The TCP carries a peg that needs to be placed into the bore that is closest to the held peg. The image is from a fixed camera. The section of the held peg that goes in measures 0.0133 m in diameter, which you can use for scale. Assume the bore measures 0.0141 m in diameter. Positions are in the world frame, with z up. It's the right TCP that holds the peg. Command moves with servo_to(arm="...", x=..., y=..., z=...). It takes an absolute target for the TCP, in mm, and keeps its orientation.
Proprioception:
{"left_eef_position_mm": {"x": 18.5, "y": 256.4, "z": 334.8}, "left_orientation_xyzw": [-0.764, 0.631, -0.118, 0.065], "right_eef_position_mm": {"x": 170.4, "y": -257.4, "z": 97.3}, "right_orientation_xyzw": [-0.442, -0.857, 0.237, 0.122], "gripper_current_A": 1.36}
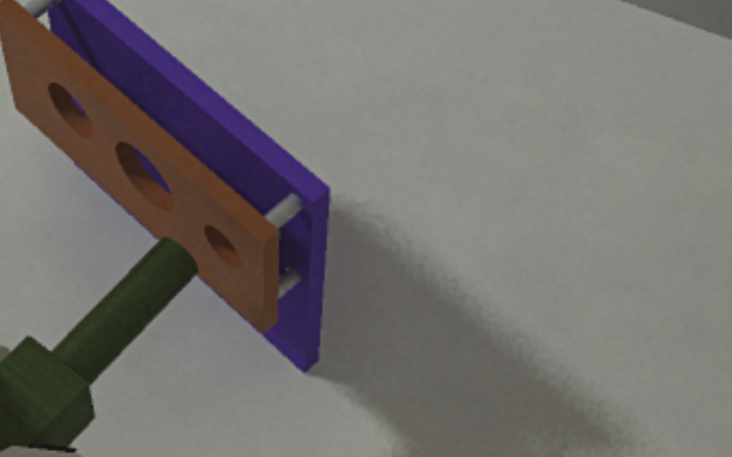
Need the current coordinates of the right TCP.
{"x": 170.4, "y": -257.4, "z": 97.3}

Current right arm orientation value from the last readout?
[-0.442, -0.857, 0.237, 0.122]
